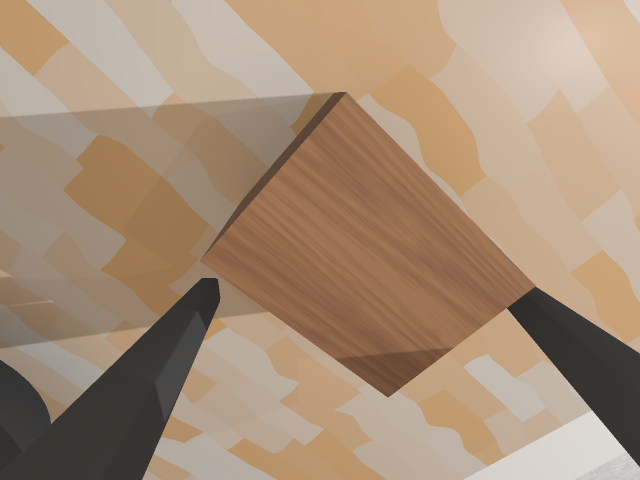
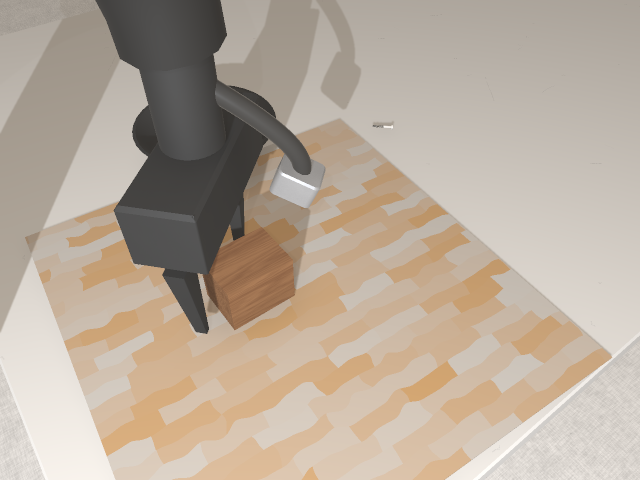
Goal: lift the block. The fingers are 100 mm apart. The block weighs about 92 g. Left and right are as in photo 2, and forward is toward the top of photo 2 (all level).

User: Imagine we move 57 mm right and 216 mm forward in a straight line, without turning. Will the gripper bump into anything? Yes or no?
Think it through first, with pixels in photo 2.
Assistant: Path of the gripper's tip: [222, 282] to [293, 137]
Height above the table: 16 mm to 16 mm
After 27 mm, a finger hits the block at [216, 280].
Answer: Yes
